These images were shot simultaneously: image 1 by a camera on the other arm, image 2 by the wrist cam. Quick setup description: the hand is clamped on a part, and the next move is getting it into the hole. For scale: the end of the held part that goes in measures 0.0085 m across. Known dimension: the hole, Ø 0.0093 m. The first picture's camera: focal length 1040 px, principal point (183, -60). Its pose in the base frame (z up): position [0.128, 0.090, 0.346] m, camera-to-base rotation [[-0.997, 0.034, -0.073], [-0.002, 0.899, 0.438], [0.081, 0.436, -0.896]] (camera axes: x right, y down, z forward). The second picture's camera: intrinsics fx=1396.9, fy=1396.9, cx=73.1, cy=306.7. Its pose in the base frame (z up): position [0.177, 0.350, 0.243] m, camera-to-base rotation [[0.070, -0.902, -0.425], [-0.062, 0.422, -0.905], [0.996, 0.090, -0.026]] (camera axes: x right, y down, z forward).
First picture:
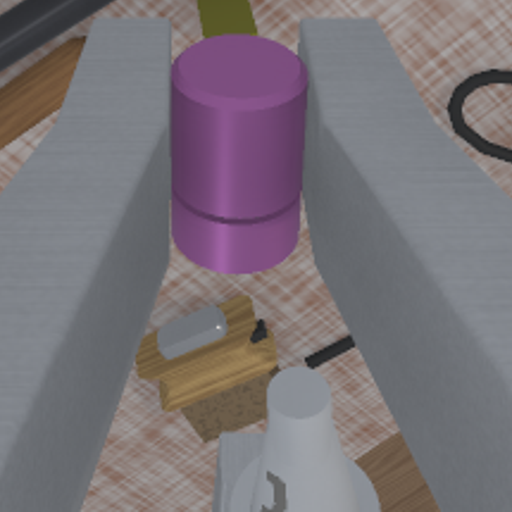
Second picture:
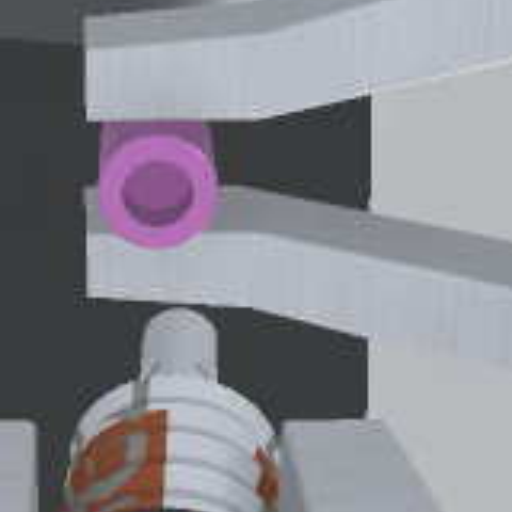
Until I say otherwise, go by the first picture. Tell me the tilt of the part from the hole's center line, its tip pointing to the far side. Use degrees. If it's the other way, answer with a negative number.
-3

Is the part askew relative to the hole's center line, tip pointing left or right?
left

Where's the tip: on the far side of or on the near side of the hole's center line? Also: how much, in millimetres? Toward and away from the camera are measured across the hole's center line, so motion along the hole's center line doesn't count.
near side, 1.4 mm
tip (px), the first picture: (298, 391)
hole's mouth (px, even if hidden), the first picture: (235, 231)
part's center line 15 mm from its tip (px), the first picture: (302, 466)
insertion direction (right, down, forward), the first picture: [0.00, -0.91, -0.42]
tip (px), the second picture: (180, 338)
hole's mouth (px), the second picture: (157, 194)
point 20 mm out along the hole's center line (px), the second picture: (160, 253)
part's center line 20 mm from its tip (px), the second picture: (175, 437)
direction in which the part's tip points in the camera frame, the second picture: [0.09, -0.50, 0.86]
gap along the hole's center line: 24.6 mm
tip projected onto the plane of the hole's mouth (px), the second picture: (174, 256)
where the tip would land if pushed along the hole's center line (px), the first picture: (308, 244)

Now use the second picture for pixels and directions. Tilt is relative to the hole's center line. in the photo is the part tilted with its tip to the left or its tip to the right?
right

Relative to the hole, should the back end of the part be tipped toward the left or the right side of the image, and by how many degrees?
Toward the right side, 3 degrees

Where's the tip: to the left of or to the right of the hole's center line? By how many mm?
right, 1.8 mm
